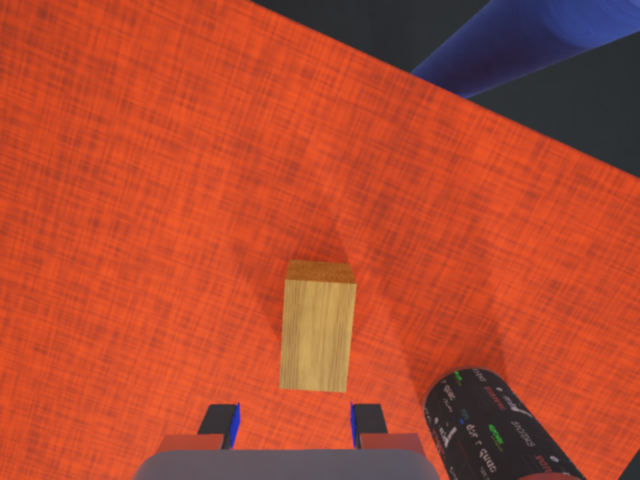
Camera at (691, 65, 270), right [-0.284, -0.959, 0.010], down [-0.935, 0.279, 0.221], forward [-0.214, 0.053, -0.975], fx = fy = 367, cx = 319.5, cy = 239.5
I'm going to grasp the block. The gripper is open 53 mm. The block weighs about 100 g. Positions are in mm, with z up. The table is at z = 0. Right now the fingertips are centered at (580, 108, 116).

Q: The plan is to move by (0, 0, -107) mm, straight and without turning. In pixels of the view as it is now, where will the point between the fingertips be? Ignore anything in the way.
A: (303, 316)

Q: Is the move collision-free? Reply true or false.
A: false

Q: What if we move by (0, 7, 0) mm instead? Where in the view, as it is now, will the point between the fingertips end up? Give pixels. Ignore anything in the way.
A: (282, 414)

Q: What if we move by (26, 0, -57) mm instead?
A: (288, 314)

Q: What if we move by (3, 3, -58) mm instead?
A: (294, 346)

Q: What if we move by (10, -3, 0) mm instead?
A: (293, 391)

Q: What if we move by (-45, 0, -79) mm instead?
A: (320, 389)

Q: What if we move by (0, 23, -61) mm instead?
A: (266, 356)

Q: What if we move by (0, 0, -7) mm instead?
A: (296, 401)

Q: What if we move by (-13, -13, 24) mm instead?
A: (331, 466)
